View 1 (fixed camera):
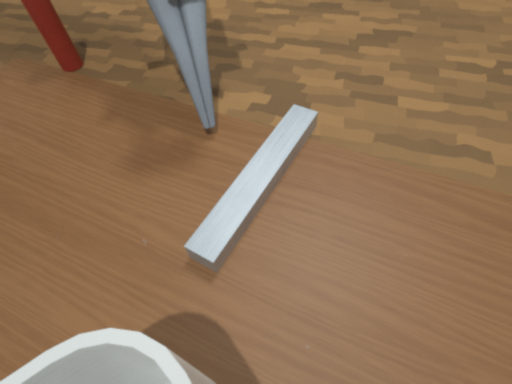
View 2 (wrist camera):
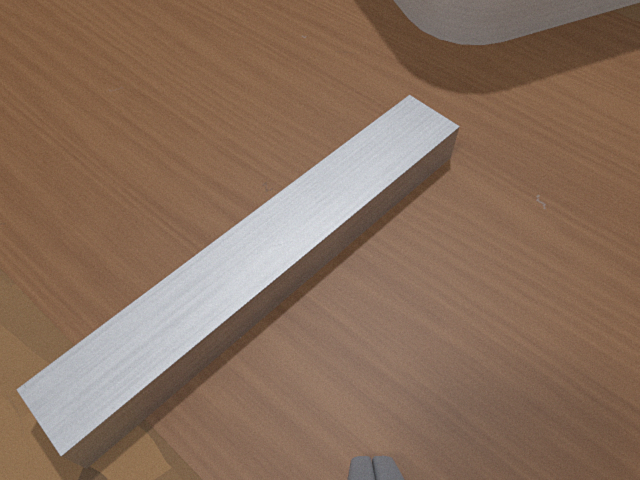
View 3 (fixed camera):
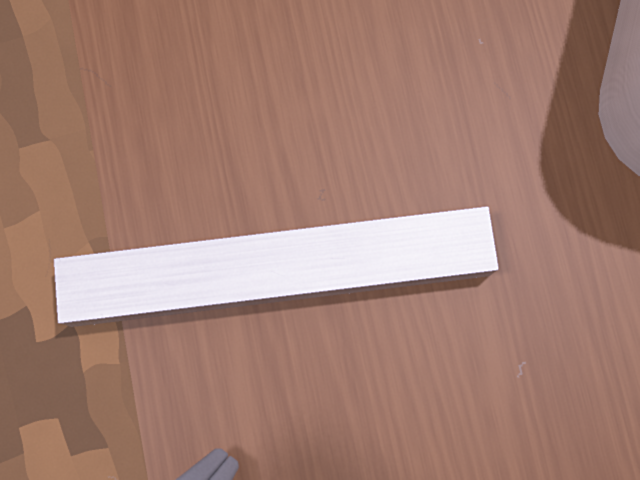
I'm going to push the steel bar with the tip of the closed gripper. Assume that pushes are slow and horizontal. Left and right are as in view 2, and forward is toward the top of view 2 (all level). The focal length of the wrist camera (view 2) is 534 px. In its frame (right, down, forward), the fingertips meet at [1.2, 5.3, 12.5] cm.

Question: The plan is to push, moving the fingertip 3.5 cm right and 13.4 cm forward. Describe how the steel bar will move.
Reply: It slides, and turns counterclockwise by about 10° (seen from above).

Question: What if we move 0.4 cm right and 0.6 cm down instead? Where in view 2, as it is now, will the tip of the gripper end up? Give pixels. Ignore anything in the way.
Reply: [388, 471]
